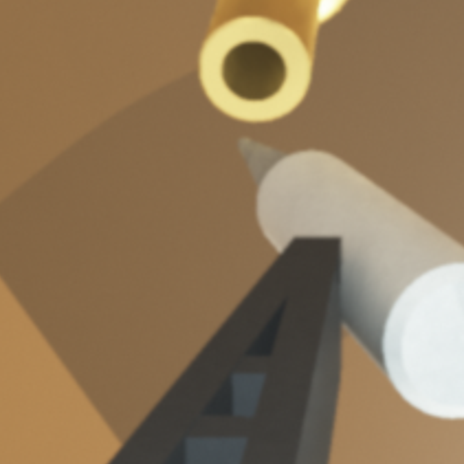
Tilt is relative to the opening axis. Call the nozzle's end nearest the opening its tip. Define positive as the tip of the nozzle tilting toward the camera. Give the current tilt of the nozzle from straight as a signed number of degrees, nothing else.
-19

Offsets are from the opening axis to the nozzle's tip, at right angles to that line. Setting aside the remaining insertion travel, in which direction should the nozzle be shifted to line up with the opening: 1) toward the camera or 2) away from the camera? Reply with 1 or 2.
1

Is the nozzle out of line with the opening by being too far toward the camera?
No

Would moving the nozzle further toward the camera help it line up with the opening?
Yes

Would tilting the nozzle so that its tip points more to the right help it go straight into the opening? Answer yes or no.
yes
